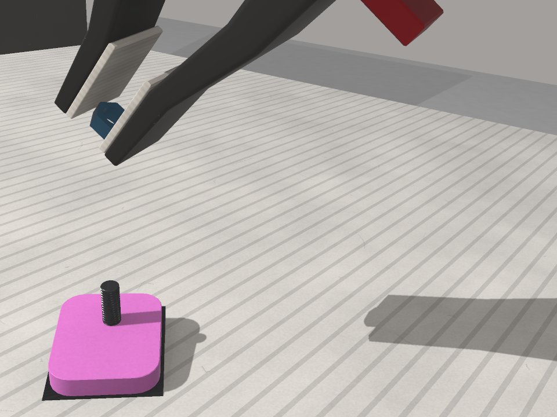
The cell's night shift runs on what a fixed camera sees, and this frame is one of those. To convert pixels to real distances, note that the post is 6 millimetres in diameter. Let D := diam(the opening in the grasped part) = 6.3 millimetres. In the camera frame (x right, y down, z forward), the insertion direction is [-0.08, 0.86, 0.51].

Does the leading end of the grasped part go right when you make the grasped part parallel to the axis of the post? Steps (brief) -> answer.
Leading end at (106, 126)
10 mm back along its center line: (122, 104)
If it were straight, that would be at (104, 93)
The difference has a component of 16.3 px right
At about 3.73 px/mm, that's 16.3 / 3.73 = 4.4 mm
Its rear end leans asin(4.4 / 10) = 26° that way, so its leading end points left
Answer: Yes

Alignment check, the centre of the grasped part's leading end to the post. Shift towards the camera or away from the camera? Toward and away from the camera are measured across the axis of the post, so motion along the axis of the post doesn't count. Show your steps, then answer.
Leading end at (106, 126), post at (109, 285)
Gap along the axis ≈ 52.7 mm
Pushed straight on, it lands at (115, 275)
Its miss has a component of 9.2 px away from the camera
Scale that way ≈ 1.88 px/mm
Offset = 9.2 / 1.88 = 4.9 mm
Answer: Towards

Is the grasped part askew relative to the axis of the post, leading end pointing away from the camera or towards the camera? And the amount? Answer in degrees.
24° away
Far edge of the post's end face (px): (109, 279)
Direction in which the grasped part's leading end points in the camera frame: [-0.58, 0.54, 0.61]
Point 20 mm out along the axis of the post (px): (106, 232)
